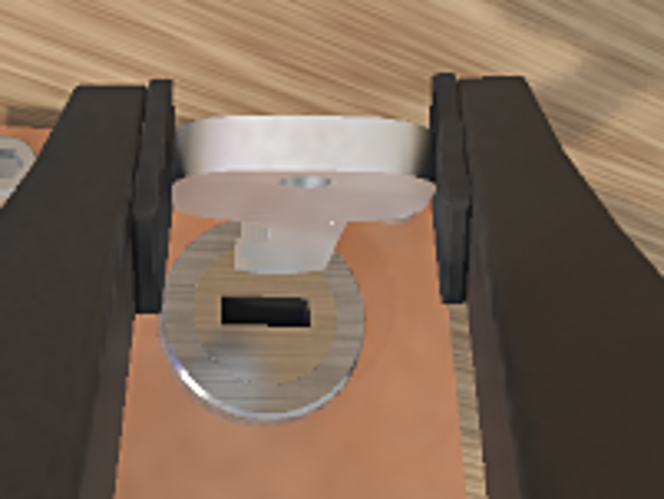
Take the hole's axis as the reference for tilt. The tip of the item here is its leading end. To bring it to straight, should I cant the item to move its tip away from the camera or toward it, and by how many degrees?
Tip toward the camera, 20.2°
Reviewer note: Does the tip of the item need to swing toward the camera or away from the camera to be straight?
The tip needs to swing 20.2° toward the camera.
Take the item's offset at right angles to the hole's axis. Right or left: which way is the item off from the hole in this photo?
It's off to the left.
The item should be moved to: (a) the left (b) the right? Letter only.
b
